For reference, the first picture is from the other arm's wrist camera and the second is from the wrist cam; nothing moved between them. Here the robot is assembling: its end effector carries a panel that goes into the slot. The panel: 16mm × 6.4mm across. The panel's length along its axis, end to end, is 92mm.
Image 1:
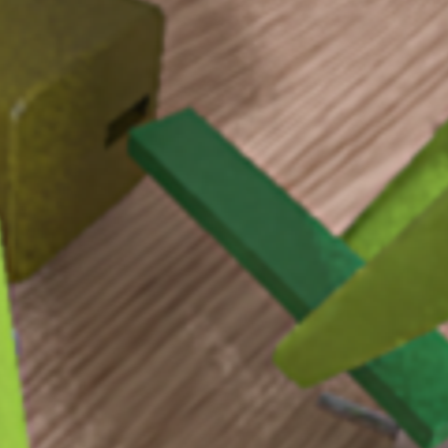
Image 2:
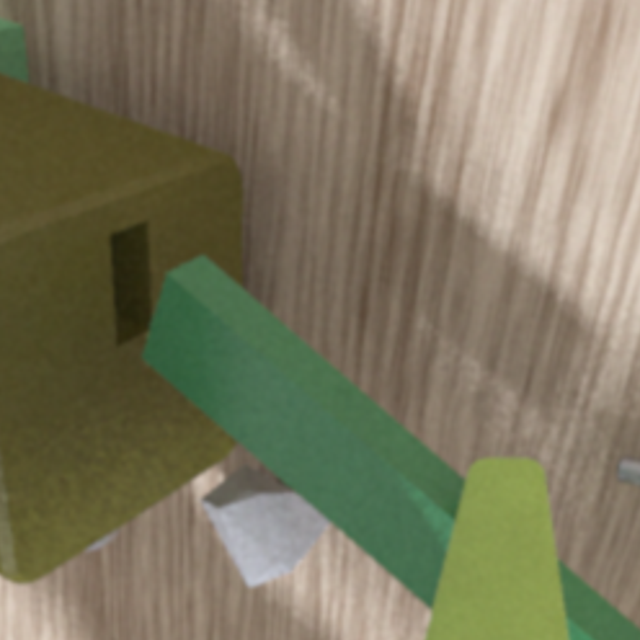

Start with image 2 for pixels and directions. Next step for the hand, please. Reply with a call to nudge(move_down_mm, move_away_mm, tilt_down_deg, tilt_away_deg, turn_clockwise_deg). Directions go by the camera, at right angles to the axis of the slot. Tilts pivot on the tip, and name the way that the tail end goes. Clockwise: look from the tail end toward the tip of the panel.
nudge(-0.8, 1.2, -18, -13, 4)
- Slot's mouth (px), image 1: (127, 121)
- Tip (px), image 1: (158, 129)
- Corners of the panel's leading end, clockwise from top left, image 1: (127, 130), (189, 105), (188, 129), (127, 154)
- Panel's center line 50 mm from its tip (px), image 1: (309, 271)
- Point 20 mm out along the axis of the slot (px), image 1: (205, 157)
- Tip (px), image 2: (170, 306)
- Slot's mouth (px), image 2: (132, 284)
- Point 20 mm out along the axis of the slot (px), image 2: (251, 333)
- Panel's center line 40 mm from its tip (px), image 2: (400, 504)
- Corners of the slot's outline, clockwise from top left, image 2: (109, 234), (148, 219), (152, 329), (116, 347)
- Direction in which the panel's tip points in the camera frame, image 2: [-0.76, -0.64, 0.09]
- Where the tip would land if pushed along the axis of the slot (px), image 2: (124, 287)
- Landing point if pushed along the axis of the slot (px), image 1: (128, 115)
